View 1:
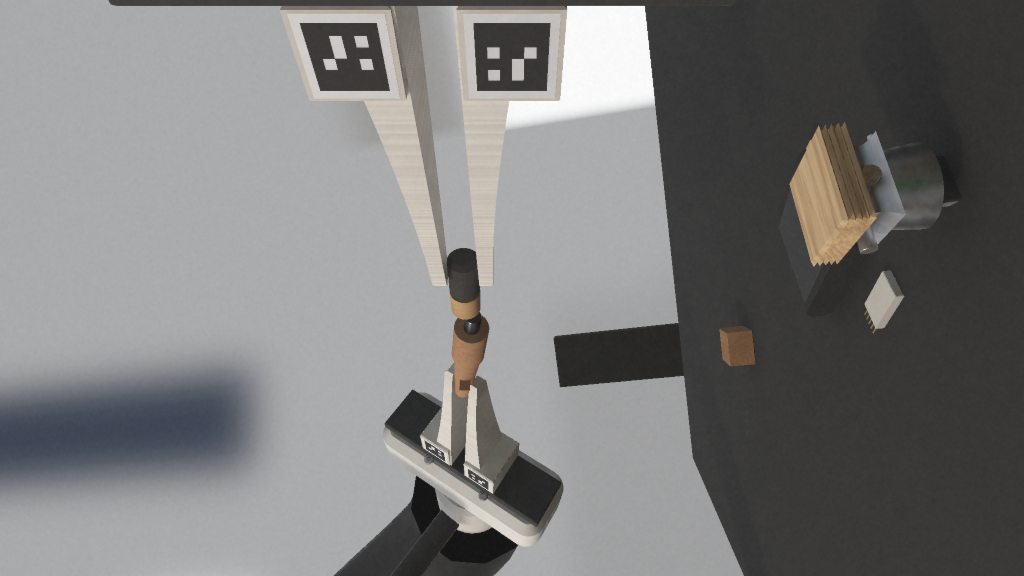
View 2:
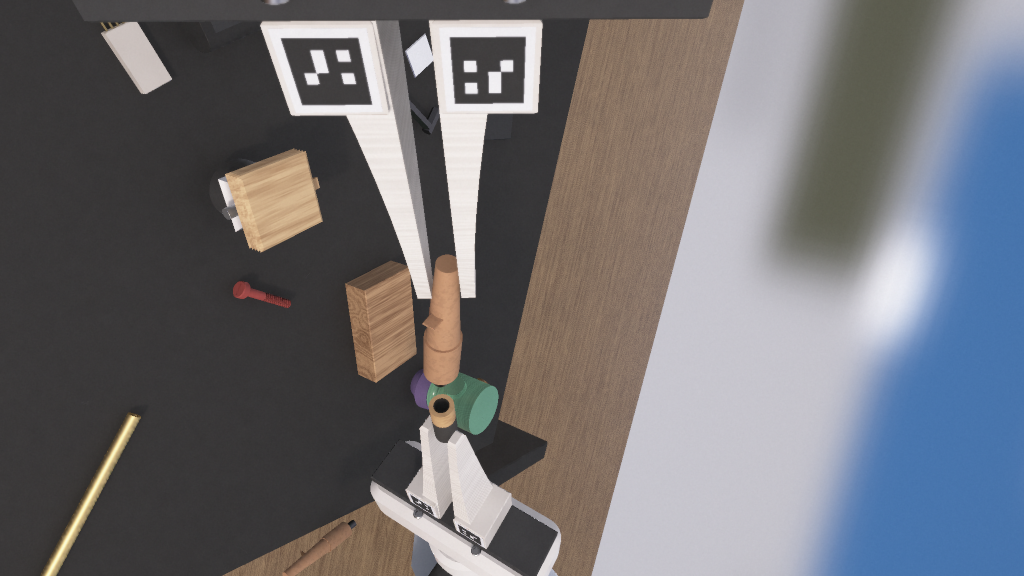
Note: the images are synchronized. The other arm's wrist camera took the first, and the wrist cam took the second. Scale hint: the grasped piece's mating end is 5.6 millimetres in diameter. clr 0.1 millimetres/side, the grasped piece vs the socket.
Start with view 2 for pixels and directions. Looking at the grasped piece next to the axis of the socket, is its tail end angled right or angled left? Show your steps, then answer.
Tip at [440, 380]
50 mm back along its center line: [446, 291]
If it were straight, that would be at [424, 292]
The difference has a component of 21.2 px right
At about 3.64 px/mm, that's 21.2 / 3.64 = 5.8 mm
Its tail end leans asin(5.8 / 50) = 7° that way, so its tip points left
Answer: right
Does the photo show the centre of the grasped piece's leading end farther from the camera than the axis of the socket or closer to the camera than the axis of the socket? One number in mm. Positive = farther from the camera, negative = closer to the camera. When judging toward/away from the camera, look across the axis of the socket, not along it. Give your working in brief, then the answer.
View 2: tip at [440, 380], socket at [441, 405]
View 1: tip at [473, 316], socket at [465, 307]
Let g be the gap along the axis, d the offset away from view 2's camera, and s the offset to the right in view 2
s ≈ 1.3 mm
In view 2 it looks 8.4 mm out along the axis: 0.45 g + 0.89 d - 0.01 s = 8.4
In view 1 it looks 3.1 mm out along the axis: 0.57 g - 0.53 d - 0.62 s = 3.1
Solving: g = 10.6 mm, d = 4.1 mm
Answer: 4.1
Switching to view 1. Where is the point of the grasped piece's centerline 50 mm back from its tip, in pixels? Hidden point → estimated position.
[464, 378]
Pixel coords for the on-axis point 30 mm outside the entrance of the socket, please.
[468, 356]
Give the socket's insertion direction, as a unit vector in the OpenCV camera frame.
[0.03, -0.60, -0.80]
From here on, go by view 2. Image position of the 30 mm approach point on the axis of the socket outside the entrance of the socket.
[433, 362]
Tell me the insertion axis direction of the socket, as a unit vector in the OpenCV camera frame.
[-0.01, 0.62, 0.79]
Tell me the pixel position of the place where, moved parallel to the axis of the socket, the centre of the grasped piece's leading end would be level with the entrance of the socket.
[443, 394]
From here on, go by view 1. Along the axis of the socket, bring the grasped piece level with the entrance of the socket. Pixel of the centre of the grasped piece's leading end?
[472, 297]
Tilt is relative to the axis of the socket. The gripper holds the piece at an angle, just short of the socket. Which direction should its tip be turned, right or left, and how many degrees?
Left, 5 degrees
